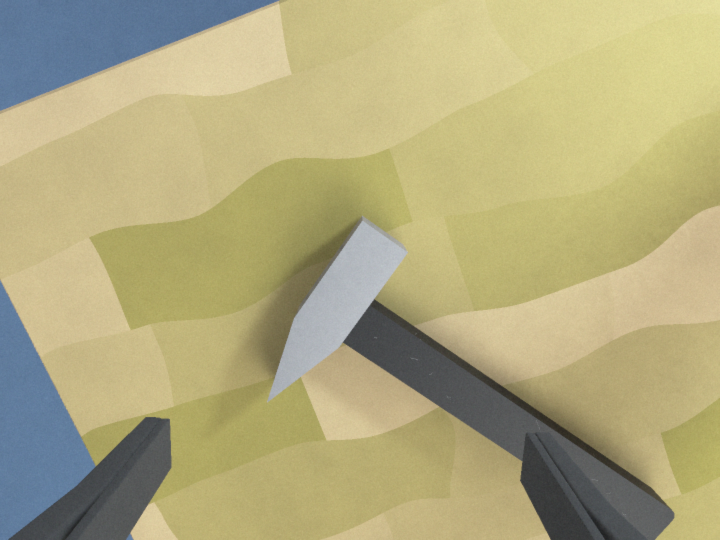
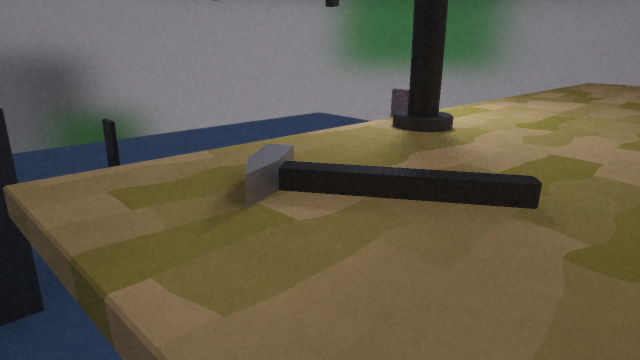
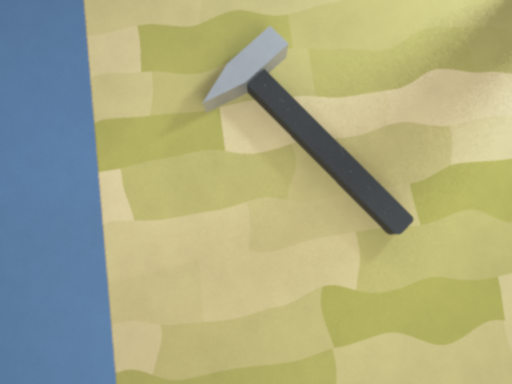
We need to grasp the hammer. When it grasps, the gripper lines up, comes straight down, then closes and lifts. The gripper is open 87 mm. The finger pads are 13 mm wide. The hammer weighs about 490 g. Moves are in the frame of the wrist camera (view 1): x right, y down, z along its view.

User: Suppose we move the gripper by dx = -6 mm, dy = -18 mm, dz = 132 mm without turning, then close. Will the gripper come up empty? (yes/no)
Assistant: no

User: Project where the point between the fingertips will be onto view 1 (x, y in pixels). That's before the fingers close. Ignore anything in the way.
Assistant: (342, 322)

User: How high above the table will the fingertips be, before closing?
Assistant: 15 mm

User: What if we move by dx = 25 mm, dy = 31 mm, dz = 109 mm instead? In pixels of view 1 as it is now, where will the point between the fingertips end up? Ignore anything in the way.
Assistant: (406, 432)

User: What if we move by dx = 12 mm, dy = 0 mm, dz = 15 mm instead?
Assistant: (392, 430)

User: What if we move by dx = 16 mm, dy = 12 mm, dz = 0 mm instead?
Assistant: (413, 496)
